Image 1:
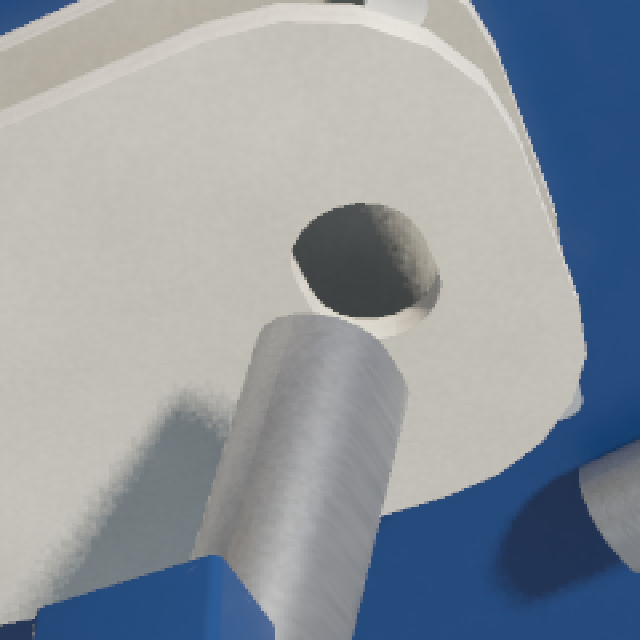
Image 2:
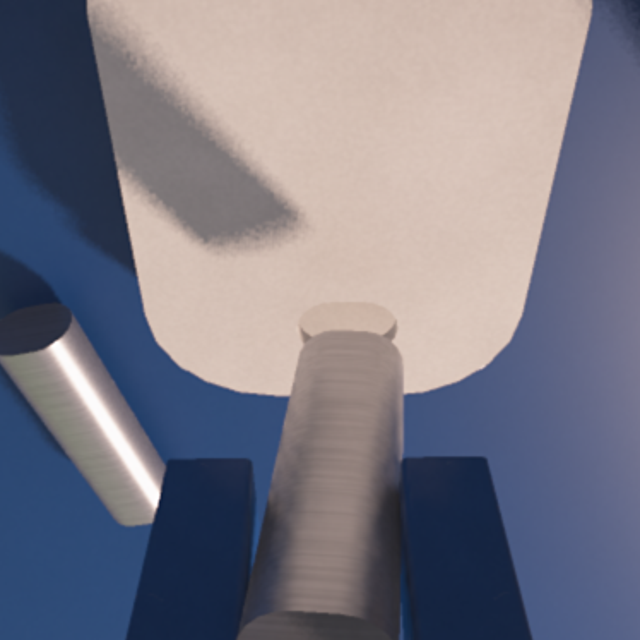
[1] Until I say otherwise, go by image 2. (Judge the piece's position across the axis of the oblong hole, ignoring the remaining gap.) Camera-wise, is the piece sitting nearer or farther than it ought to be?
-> nearer

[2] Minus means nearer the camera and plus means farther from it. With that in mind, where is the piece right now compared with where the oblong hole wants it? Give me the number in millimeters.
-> -3.8 mm

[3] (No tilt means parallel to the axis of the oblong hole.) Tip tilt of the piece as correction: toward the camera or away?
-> As correction, the tip should be tilted 19° toward the camera.

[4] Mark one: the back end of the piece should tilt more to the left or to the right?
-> right

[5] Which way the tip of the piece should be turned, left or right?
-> It should be turned to the left.

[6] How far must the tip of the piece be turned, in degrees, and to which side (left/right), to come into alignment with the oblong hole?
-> 4 degrees, left
